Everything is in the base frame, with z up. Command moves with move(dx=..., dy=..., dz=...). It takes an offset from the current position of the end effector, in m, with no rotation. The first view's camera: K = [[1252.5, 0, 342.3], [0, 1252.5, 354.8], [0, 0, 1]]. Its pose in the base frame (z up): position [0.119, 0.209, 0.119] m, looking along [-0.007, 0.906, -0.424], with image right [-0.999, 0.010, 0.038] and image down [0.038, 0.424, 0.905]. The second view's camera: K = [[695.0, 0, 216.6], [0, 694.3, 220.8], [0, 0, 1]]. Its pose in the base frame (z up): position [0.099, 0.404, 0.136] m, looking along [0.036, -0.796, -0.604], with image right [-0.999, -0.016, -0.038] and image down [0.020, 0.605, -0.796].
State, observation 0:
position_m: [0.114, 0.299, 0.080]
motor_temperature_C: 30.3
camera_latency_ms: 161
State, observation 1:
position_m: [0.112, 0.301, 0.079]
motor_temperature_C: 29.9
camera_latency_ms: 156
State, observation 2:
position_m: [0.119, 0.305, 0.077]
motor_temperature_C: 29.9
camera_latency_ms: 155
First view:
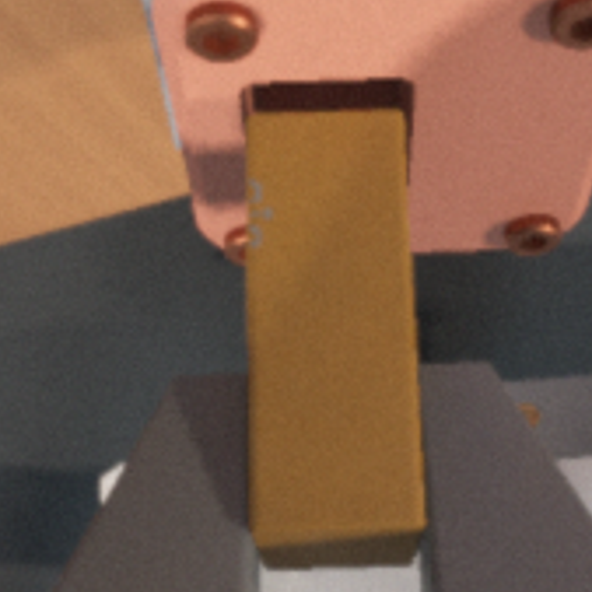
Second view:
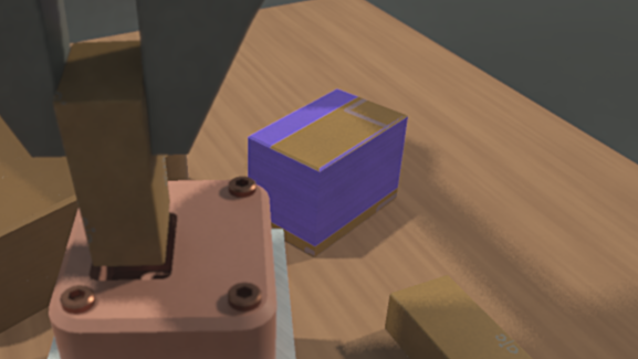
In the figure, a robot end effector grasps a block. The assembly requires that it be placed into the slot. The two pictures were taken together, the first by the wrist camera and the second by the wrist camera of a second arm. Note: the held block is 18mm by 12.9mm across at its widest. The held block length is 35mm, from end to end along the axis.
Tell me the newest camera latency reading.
155 ms
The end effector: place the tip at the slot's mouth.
move(dx=0.000, dy=0.001, dz=-0.002)
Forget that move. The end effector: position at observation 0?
[0.114, 0.299, 0.080]
